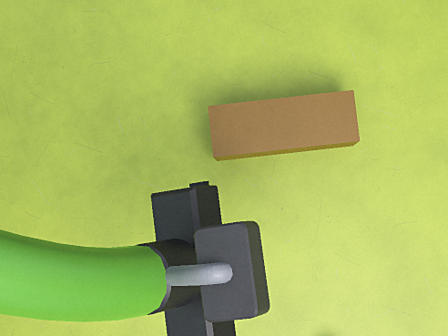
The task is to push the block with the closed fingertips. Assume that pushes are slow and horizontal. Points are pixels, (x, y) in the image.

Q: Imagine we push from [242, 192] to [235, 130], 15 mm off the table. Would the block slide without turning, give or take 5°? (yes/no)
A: no
